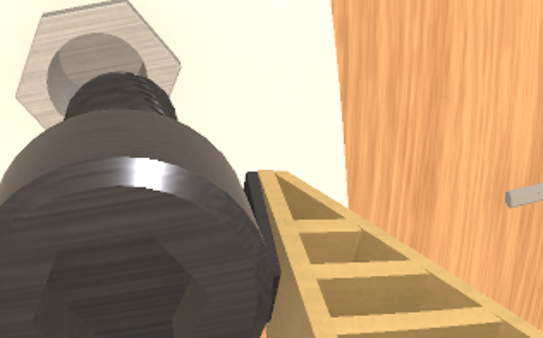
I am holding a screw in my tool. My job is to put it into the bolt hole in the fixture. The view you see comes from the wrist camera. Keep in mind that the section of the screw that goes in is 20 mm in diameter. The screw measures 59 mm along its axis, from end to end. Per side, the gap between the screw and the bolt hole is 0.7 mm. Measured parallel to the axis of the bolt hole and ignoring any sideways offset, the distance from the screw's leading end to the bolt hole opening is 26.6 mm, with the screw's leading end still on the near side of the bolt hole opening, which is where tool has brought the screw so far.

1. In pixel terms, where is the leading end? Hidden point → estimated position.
(120, 124)

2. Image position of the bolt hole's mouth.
(97, 82)

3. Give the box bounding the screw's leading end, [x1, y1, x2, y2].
[68, 73, 172, 172]

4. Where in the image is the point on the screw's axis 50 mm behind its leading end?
(120, 267)

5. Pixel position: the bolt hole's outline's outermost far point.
(93, 129)

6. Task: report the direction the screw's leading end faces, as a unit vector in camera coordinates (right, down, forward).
[0.00, -0.33, 0.94]

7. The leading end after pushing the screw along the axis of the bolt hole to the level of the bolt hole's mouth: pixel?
(120, 83)

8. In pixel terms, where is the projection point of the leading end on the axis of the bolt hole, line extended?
(91, 122)
